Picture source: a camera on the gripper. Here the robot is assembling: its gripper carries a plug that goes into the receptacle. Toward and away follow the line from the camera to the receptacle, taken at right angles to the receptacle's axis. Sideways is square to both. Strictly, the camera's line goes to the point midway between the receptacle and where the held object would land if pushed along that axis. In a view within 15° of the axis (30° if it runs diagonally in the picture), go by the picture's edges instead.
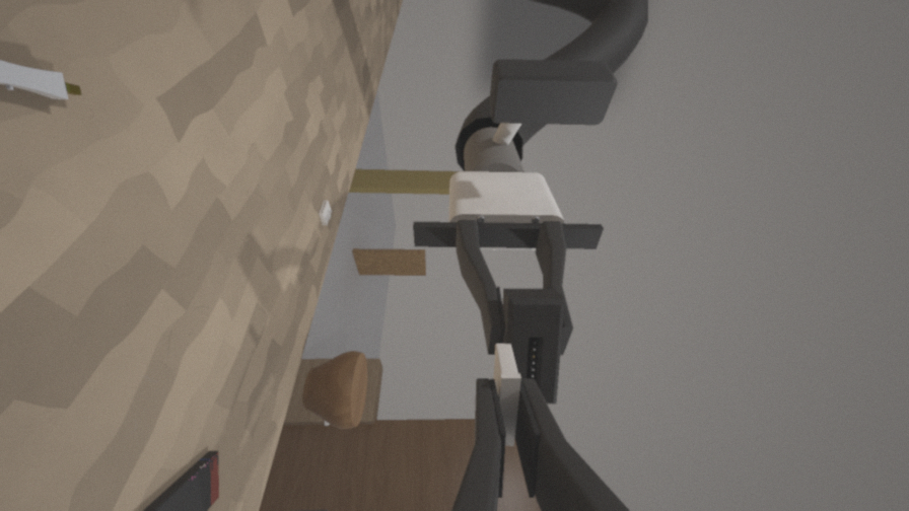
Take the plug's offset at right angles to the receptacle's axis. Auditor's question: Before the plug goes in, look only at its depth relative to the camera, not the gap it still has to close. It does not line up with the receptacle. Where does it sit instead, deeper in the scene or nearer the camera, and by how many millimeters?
Nearer the camera, 9.9 mm
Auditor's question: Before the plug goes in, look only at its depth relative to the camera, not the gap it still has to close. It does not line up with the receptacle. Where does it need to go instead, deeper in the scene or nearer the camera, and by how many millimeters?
Deeper in the scene, 9.9 mm
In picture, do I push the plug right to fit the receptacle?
Yes
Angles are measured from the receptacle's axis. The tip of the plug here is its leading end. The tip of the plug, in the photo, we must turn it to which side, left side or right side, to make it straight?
left
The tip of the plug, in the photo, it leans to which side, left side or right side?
right
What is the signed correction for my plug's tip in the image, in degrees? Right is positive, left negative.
-4°
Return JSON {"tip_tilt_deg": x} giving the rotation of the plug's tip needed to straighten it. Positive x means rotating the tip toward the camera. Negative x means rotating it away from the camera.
{"tip_tilt_deg": -9}
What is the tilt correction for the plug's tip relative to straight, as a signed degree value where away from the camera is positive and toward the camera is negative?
+9°
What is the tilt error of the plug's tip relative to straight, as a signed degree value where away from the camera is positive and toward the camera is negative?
-9°
